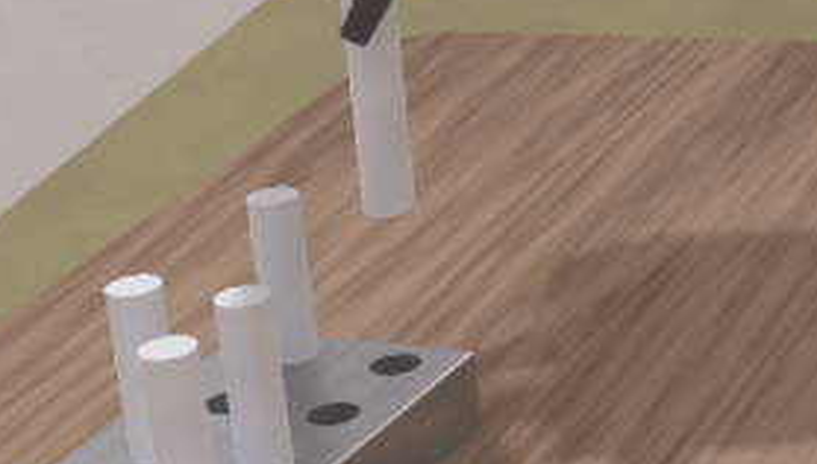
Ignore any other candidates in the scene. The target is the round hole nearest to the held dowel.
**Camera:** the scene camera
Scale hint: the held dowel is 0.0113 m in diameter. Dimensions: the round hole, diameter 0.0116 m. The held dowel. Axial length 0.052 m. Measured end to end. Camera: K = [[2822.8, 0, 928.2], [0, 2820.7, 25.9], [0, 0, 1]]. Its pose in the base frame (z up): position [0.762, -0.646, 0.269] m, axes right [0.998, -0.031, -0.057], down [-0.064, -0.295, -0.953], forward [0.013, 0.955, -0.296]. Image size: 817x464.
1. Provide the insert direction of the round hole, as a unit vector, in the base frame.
[0.00, 0.00, -1.00]

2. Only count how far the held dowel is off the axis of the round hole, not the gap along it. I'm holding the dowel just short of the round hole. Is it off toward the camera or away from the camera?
It's off away from the camera.

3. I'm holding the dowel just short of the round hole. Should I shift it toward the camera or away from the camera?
I should shift it toward the camera.
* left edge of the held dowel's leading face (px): (363, 210)

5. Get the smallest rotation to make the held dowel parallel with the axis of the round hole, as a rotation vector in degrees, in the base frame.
[-1, -1, 0]
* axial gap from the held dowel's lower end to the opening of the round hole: 35.7 mm
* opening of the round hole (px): (395, 364)
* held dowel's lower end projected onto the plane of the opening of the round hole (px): (407, 357)
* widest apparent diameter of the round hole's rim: 53 px
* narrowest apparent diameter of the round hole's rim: 20 px
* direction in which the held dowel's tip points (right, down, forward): [0.04, 0.95, 0.31]

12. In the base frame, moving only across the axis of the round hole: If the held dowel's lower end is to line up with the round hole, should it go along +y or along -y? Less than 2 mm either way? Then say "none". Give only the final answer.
-y
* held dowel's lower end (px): (389, 207)
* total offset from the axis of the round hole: 4.4 mm
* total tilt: 1.3°
